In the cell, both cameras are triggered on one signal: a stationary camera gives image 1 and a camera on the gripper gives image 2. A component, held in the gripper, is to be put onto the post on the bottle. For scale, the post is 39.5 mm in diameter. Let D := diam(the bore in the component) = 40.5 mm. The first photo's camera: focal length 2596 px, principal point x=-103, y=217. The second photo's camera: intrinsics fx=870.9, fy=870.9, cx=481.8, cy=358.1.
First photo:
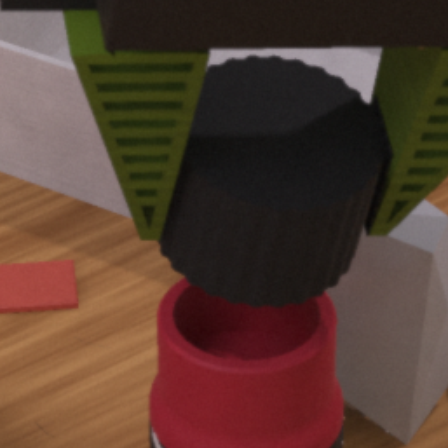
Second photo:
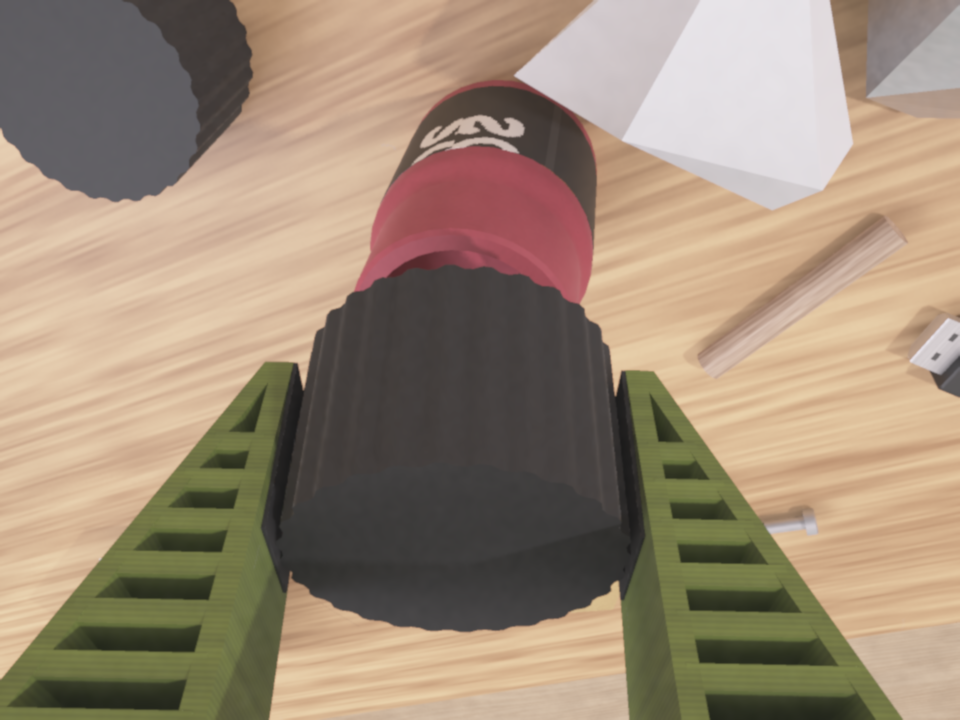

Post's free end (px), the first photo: x=246, y=313
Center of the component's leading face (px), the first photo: x=253, y=228
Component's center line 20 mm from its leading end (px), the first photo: x=269, y=166
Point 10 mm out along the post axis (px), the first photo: x=246, y=277
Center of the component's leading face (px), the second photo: x=461, y=373
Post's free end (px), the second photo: x=461, y=332
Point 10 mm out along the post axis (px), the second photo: x=452, y=367
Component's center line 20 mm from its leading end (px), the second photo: x=457, y=486
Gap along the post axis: 19 mm
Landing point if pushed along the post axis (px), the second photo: x=477, y=305
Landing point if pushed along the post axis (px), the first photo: x=252, y=296
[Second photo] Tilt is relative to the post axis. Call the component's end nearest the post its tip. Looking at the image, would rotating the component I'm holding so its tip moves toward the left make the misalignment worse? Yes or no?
Yes
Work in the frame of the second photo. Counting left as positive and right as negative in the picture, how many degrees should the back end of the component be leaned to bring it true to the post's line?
9°
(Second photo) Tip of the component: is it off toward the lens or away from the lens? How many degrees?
Toward the lens, 11°
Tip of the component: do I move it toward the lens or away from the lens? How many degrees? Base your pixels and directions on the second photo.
Away from the lens, 11°
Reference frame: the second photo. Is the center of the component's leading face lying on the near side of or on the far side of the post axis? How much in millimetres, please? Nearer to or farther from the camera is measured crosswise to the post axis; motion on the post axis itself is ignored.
6 mm to the near side
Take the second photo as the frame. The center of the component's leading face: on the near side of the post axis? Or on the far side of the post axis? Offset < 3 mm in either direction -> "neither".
Near side
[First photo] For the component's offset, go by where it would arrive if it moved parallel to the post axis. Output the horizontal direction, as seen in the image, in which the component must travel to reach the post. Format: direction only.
left
